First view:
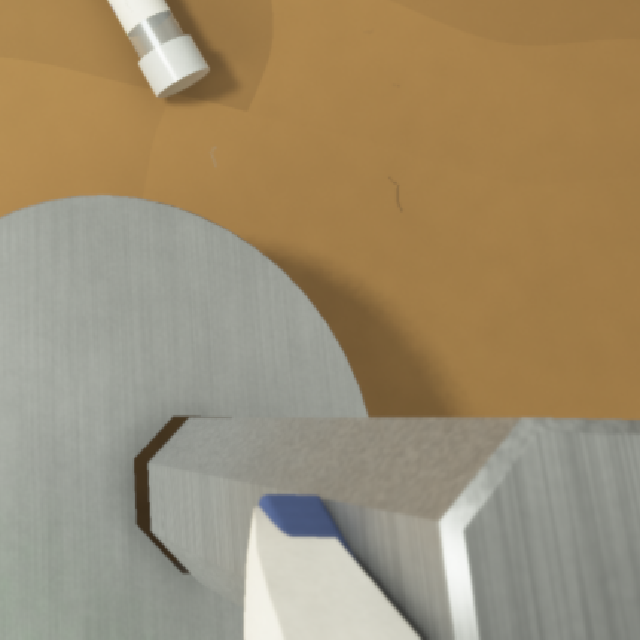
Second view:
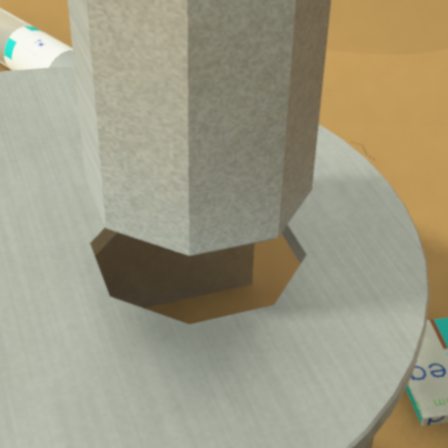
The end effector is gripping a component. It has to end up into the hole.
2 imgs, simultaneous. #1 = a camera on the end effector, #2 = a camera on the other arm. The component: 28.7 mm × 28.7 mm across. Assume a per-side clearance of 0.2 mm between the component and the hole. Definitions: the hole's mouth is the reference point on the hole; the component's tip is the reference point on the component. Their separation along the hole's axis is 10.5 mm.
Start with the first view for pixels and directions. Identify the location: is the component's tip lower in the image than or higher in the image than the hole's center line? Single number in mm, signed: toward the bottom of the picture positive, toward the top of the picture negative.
0
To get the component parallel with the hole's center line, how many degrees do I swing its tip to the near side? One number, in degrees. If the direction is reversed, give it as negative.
0
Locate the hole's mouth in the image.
x=207, y=493
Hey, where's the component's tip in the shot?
x=223, y=497
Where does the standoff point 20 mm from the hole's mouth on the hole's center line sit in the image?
x=240, y=501
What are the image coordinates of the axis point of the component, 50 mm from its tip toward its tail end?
x=335, y=527
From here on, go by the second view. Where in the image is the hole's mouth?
x=198, y=248
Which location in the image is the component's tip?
x=199, y=190
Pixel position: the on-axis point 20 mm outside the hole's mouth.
x=199, y=130
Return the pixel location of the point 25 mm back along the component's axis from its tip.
x=199, y=19
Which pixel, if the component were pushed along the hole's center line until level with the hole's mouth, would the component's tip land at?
x=199, y=249
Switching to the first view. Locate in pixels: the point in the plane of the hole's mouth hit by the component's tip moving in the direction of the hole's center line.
x=207, y=493
